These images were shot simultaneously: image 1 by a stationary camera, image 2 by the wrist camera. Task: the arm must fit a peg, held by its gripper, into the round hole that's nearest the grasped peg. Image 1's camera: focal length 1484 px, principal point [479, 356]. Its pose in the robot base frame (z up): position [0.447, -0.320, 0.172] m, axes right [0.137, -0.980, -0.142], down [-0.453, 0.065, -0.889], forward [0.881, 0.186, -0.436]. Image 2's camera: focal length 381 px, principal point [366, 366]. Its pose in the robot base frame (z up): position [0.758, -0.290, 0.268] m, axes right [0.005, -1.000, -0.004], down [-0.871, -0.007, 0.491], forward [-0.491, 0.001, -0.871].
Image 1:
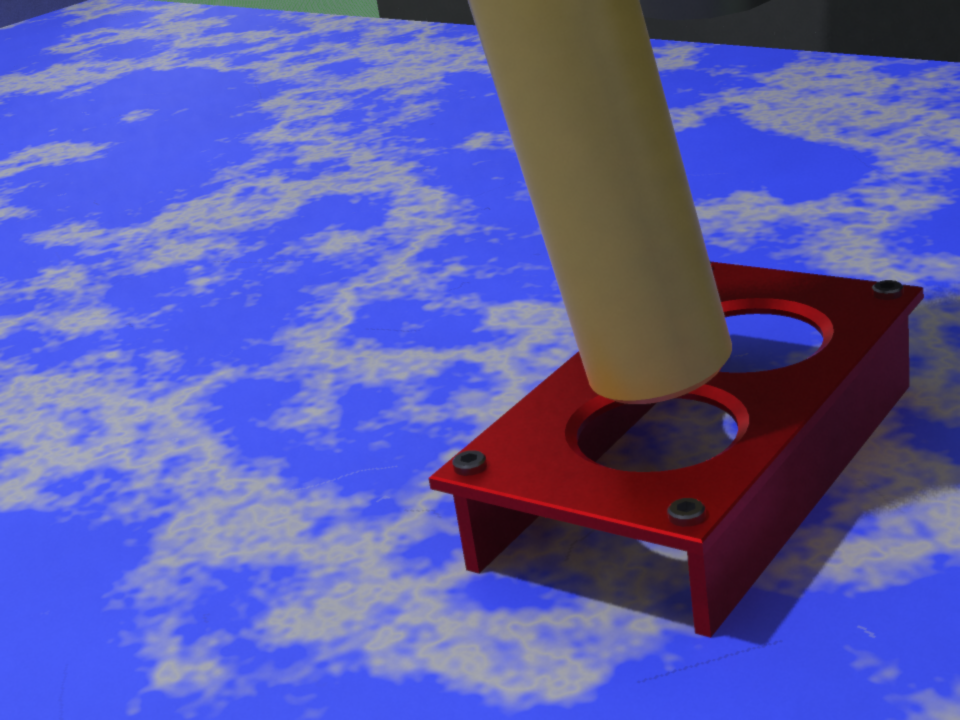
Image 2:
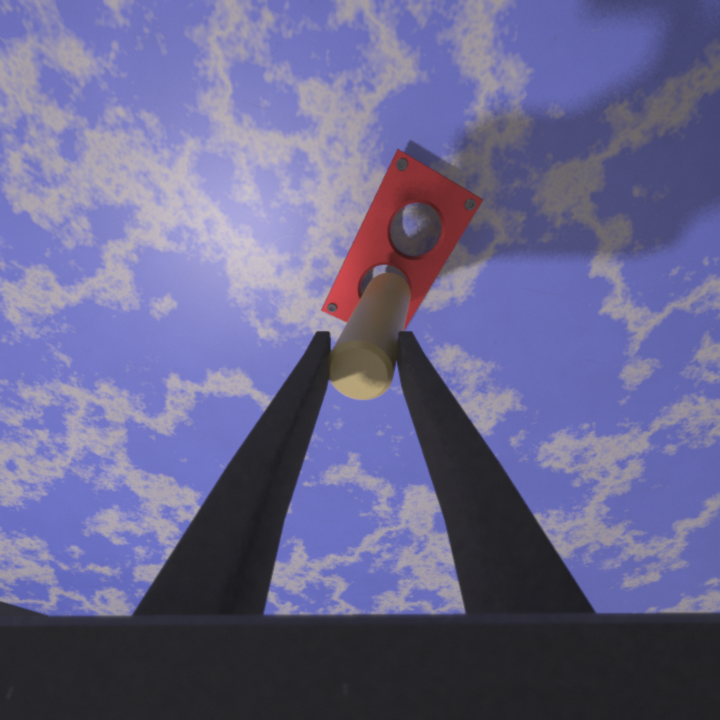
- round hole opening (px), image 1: [656, 423]
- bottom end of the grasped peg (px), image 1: [662, 371]
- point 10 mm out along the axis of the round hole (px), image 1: [650, 375]
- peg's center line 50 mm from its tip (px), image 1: [586, 112]
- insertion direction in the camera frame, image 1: [0.14, 0.89, 0.44]
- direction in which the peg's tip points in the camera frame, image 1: [0.30, 0.87, 0.40]
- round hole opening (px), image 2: [384, 289]
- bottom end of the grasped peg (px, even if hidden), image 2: [388, 293]
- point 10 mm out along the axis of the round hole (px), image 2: [385, 294]
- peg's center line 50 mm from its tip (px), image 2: [376, 326]
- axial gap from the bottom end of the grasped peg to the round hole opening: 1.02 cm
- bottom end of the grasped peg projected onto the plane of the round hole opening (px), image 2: [387, 288]
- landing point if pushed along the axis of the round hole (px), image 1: [667, 421]
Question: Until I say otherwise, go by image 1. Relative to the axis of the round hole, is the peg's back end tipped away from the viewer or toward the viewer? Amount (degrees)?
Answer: away, 1 degree
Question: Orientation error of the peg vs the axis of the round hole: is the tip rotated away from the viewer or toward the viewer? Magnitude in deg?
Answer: toward, 1 degree
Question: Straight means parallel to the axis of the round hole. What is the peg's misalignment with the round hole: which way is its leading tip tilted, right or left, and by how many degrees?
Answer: Right, 10 degrees
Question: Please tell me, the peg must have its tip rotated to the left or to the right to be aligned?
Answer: To the left.
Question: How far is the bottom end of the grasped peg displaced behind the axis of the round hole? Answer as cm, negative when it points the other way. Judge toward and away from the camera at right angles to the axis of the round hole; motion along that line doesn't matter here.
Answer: +0.05
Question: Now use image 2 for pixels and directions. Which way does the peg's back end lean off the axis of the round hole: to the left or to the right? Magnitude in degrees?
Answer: left, 9 degrees
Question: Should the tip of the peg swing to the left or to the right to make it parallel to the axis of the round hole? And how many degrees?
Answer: left, 9 degrees
